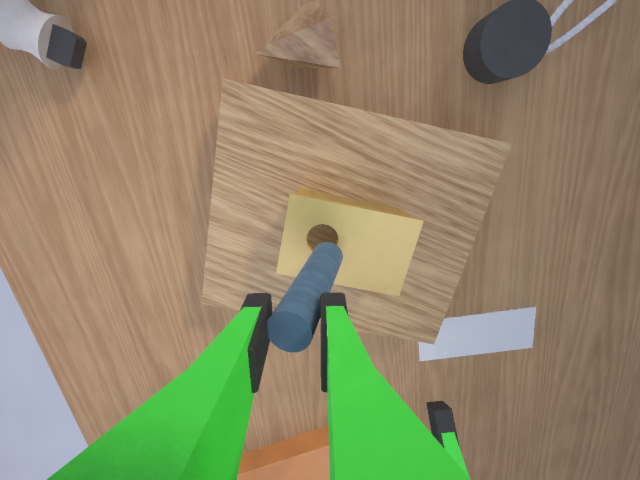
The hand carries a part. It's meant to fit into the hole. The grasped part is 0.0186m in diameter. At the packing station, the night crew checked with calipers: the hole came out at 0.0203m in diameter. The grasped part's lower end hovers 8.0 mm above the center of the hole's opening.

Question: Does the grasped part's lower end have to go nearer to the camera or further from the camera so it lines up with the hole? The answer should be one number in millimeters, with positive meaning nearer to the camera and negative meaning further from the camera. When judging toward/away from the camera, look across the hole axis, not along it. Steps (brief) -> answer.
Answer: Leading end at x=327, y=256, hole at x=322, y=239
Gap along the axis ≈ 8.0 mm
Pushed straight in, it lands at x=327, y=251
Its miss has a component of 12.0 px further from the camera
Scale that way ≈ 1.48 px/mm
Offset = 12.0 / 1.48 = 8.1 mm
Answer: 8.1
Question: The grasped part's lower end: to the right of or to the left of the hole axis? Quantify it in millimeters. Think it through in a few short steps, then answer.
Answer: Leading end at x=327, y=256, hole at x=322, y=239
Gap along the axis ≈ 8.0 mm
Pushed straight in, it lands at x=327, y=251
Its miss has a component of 4.5 px to the right
Scale that way ≈ 1.57 px/mm
Offset = 4.5 / 1.57 = 2.9 mm
Answer: 2.9 mm right
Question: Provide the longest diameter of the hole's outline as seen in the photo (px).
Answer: 32
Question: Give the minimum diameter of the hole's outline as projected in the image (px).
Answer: 30
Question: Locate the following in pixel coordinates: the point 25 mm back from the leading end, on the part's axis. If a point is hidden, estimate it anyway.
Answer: x=319, y=273
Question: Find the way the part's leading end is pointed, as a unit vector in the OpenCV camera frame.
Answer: [0.21, -0.33, 0.92]
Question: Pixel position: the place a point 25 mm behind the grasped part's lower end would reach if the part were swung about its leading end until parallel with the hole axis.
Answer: x=329, y=273
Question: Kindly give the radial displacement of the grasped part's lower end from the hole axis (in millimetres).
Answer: 8.6
